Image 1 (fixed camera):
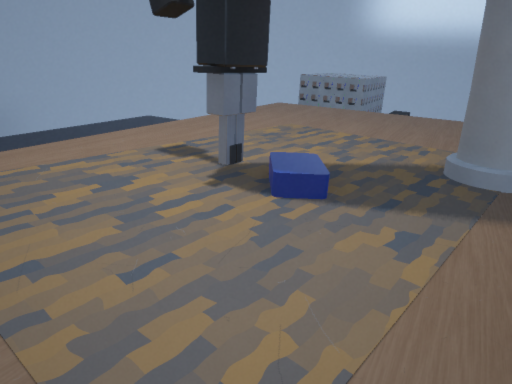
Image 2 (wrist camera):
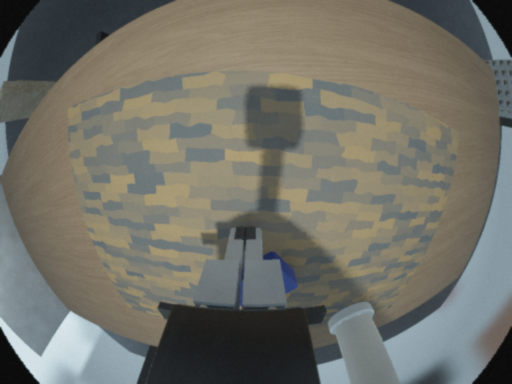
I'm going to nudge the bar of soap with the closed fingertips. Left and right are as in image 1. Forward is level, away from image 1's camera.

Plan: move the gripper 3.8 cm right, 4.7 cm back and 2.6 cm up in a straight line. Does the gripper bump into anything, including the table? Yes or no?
No
